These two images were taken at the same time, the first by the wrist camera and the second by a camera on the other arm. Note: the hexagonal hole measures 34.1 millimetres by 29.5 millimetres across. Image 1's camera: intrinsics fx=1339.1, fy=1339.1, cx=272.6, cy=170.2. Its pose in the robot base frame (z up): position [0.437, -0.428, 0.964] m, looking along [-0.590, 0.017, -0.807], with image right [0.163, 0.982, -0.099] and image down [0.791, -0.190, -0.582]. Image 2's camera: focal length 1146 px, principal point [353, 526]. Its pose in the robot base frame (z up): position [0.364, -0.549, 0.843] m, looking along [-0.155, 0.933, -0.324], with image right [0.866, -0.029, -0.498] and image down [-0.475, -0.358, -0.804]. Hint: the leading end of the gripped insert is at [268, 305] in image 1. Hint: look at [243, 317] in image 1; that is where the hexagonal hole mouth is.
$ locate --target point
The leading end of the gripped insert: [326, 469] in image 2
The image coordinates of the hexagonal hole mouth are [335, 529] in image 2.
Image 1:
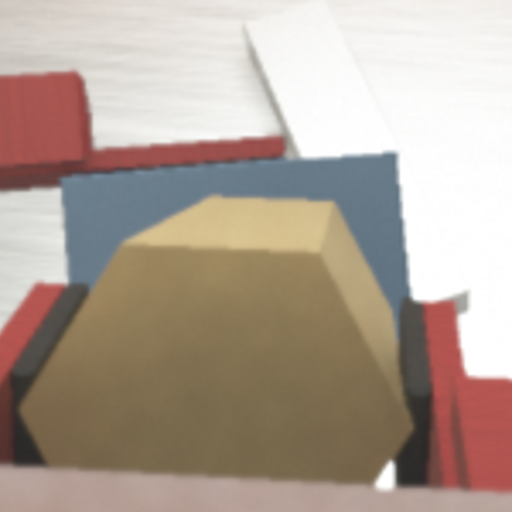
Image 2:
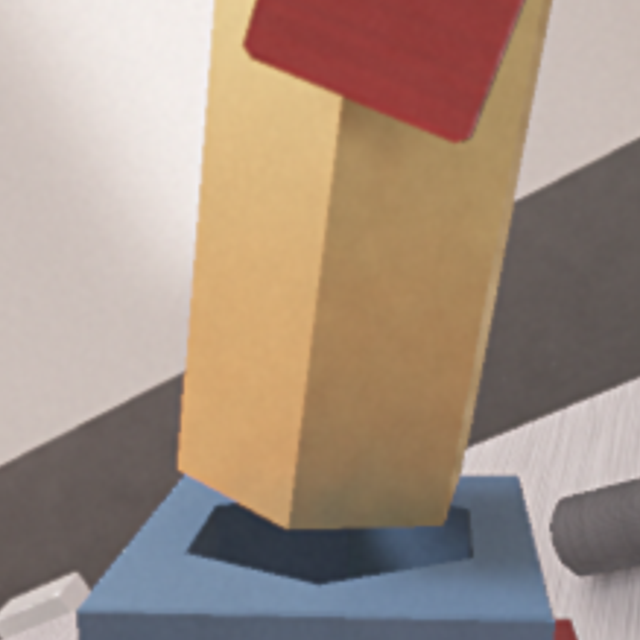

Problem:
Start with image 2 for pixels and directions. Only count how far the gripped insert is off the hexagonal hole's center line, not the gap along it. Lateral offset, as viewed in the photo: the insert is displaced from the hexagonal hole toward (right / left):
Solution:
Left

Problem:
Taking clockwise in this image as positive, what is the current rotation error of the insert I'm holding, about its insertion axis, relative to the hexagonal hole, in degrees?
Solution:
+7°

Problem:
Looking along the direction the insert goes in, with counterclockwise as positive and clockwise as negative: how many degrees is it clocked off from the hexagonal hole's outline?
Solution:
-7°

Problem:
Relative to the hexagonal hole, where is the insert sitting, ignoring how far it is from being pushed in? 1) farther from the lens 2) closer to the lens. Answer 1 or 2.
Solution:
1

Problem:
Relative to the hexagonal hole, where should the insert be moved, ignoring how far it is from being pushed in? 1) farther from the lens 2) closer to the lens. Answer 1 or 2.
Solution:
2

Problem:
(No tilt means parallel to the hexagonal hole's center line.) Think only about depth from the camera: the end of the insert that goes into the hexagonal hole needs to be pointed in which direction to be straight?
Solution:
Toward the camera

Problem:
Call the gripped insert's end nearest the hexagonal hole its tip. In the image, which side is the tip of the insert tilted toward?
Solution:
Left

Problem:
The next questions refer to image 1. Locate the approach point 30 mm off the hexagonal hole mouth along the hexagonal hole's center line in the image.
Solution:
[251, 312]

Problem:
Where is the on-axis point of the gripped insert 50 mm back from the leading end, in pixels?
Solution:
[234, 376]

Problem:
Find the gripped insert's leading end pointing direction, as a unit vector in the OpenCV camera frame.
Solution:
[0.06, -0.04, 1.00]

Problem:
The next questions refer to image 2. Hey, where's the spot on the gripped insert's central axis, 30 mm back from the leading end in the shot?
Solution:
[364, 191]

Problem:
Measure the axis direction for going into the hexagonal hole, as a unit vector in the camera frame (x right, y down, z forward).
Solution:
[0.01, 0.95, 0.31]

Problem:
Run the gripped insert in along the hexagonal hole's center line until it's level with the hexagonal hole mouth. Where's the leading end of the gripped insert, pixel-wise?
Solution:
[326, 520]

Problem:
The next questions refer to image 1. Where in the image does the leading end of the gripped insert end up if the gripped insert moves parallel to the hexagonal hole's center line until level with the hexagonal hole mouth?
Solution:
[266, 306]
